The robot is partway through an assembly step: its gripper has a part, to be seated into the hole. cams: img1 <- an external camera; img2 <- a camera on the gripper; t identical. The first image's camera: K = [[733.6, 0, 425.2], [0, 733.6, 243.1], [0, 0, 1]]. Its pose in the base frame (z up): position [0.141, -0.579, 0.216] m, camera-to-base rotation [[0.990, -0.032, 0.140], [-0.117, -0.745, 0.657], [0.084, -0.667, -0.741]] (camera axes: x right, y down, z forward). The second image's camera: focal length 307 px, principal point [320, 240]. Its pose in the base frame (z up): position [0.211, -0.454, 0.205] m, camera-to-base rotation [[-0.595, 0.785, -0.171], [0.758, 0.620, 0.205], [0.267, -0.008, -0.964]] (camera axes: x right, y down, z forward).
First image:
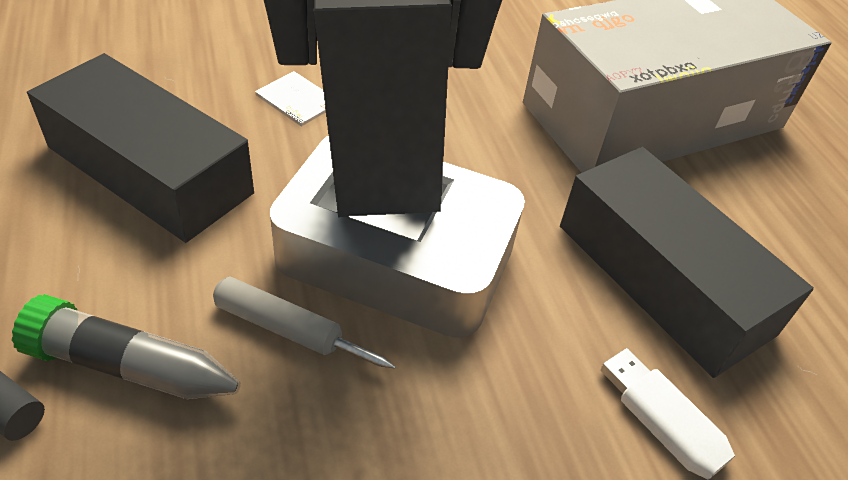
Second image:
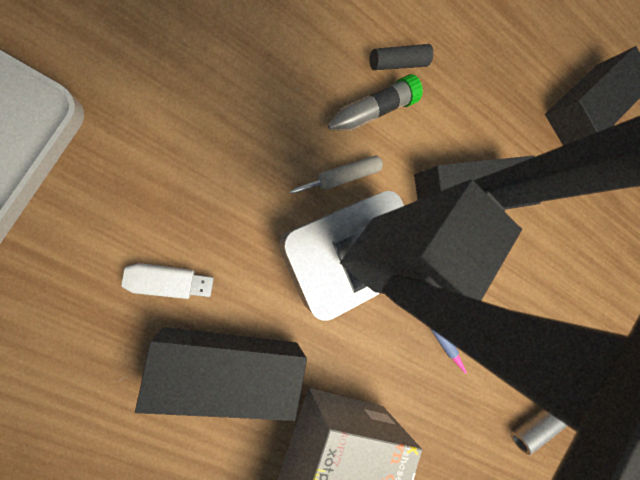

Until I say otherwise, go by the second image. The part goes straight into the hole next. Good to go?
No. Swing the part's back end 5° toward the bottom of the picture, pivoting on its tip. Twist it 26° clockwise, as seen from its back end. Shift the part 1 mm away from the viewer. Then guide it straight in.
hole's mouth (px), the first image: [384, 191]
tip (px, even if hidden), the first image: [387, 185]
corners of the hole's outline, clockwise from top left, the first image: [353, 150], [448, 181], [417, 236], [316, 201]
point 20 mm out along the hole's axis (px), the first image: [386, 150]
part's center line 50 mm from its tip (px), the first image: [383, 77]
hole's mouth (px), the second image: [372, 253]
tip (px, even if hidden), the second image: [372, 254]
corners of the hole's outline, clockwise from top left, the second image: [335, 243], [389, 218], [406, 263], [355, 289]
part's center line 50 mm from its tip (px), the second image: [418, 248]
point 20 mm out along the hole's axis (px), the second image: [387, 255]
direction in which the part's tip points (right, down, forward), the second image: [-0.26, 0.10, 0.96]
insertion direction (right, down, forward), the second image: [-0.27, 0.01, 0.96]
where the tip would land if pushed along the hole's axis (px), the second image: [370, 254]
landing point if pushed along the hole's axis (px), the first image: [387, 192]
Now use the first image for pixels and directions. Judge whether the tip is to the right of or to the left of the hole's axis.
right
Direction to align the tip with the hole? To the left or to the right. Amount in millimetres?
left, 1 mm
